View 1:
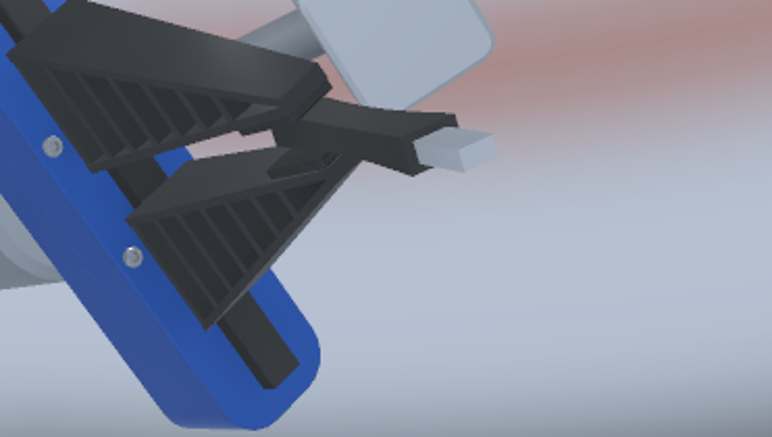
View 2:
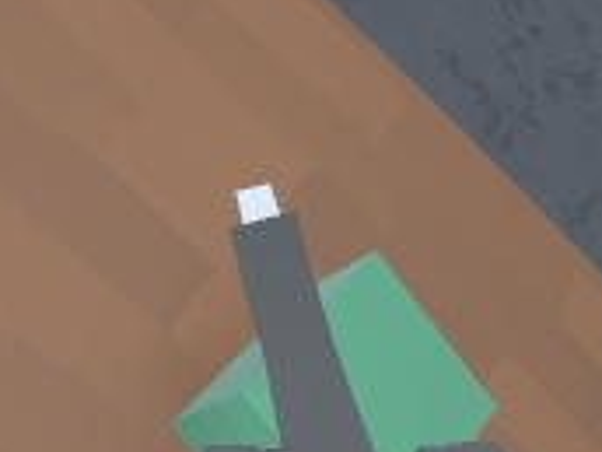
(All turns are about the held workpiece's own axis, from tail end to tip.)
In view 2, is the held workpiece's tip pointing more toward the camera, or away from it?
Away
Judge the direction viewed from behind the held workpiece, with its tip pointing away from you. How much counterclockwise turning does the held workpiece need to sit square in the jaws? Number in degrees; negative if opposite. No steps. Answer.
-15
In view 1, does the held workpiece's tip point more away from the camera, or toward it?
Toward
